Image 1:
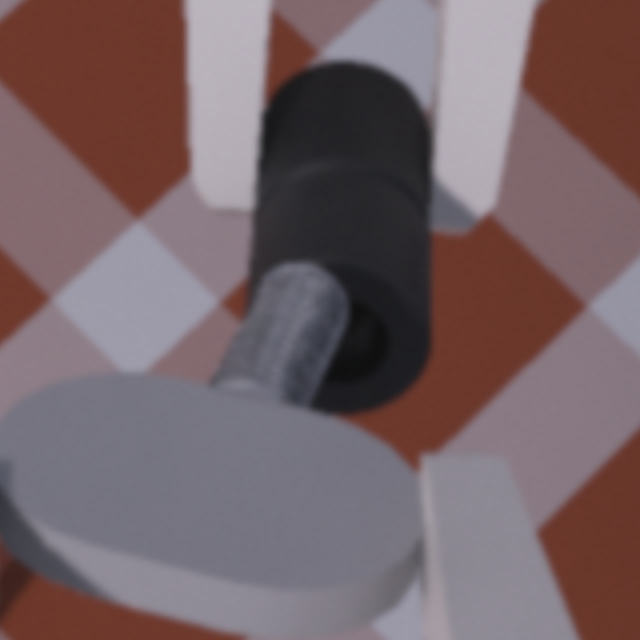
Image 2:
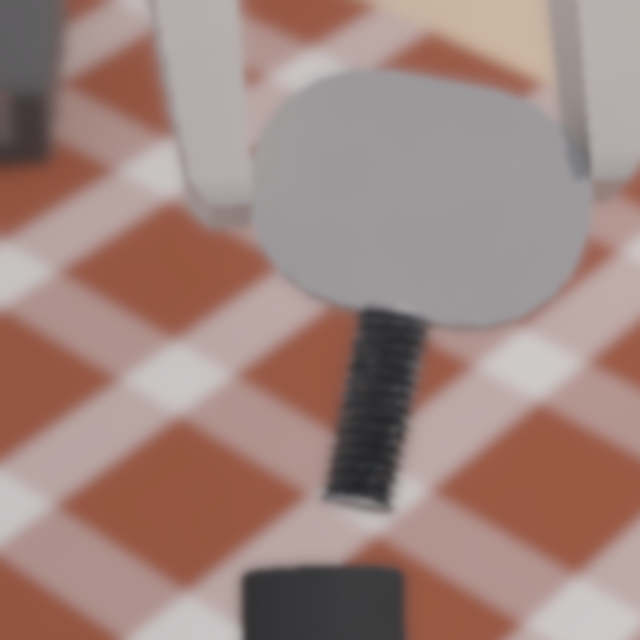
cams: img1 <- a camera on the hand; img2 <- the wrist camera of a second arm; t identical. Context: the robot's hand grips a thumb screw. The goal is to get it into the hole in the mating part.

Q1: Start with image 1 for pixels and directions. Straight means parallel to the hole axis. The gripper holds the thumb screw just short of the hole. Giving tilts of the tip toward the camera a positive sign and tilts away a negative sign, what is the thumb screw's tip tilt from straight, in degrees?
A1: -2°

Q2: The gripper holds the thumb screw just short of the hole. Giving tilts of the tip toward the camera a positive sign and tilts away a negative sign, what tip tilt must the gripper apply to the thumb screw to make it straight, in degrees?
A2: +2°

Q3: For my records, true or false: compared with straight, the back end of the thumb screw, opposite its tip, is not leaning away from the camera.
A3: True

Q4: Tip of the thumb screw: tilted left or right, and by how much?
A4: Right by 13°

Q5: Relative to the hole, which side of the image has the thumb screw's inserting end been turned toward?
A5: Right

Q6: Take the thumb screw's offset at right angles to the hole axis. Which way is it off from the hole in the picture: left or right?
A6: Left

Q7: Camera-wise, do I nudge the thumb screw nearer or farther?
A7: farther

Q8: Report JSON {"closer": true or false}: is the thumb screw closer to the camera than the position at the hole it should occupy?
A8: {"closer": true}

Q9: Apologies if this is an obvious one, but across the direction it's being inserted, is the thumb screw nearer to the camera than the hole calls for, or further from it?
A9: nearer
